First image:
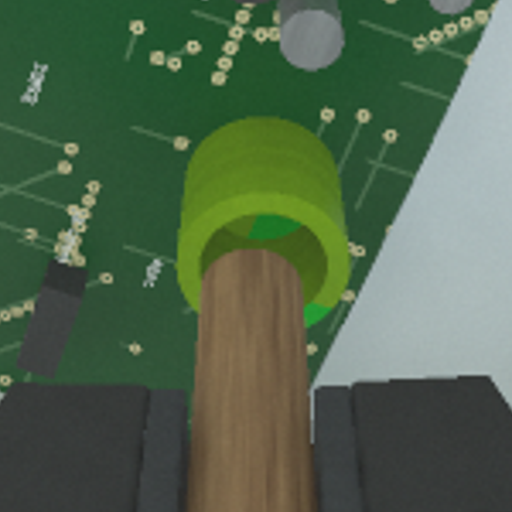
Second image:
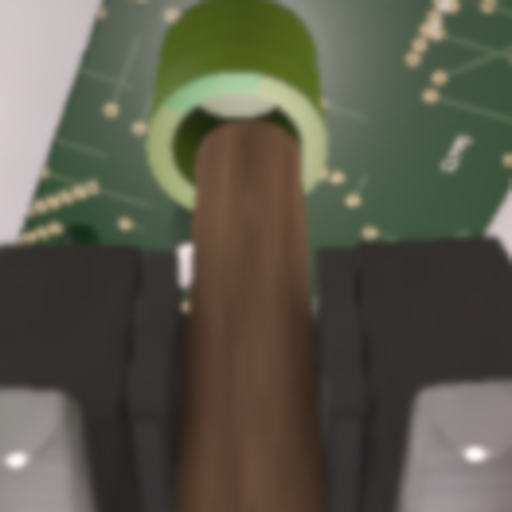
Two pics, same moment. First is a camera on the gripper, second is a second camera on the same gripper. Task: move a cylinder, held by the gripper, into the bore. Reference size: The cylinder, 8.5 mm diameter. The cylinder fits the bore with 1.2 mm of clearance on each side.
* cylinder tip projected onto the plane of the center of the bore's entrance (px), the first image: (251, 272)
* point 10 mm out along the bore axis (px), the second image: (235, 222)
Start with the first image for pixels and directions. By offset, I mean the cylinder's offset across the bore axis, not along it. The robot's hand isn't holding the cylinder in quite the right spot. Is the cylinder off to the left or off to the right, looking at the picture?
It's off to the left.
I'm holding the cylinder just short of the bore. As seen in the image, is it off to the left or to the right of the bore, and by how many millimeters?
To the left, 1.0 mm
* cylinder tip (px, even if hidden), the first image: (251, 283)
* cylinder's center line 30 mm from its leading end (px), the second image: (249, 427)
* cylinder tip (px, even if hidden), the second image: (249, 155)
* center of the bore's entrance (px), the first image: (263, 268)
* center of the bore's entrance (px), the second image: (237, 149)
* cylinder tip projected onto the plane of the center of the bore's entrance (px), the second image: (249, 144)
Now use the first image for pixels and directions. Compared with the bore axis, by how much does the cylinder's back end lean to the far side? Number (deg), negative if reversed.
0
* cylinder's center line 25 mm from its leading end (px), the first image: (251, 489)
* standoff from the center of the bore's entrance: 1.6 mm
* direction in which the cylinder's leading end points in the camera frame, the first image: [0.01, -0.33, 0.94]
